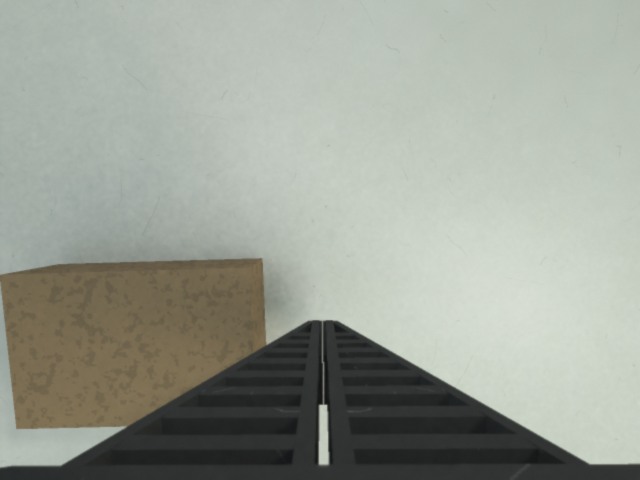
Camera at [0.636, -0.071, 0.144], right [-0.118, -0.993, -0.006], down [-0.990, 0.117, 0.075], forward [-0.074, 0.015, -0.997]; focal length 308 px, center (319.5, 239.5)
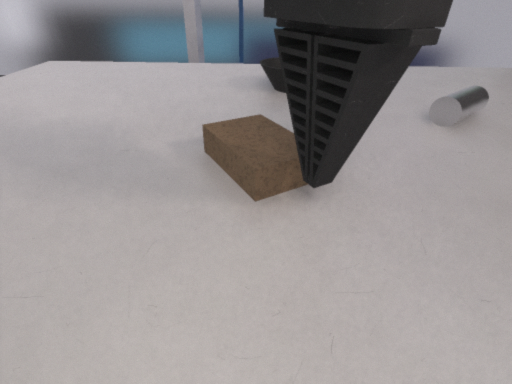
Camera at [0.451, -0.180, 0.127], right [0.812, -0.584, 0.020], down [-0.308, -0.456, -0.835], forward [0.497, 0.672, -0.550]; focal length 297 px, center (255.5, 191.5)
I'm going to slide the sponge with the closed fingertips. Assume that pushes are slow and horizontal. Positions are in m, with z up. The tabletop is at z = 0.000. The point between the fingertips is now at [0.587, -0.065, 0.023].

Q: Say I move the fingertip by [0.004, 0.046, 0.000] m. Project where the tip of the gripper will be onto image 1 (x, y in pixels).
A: [208, 342]

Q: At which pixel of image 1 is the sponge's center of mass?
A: [149, 336]

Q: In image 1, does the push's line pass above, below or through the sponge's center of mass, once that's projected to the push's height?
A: Through it

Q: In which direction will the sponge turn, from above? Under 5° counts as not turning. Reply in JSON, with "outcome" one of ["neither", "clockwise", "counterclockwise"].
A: {"outcome": "neither"}

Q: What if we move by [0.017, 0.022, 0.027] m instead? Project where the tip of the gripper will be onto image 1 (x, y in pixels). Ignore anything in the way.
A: [246, 329]
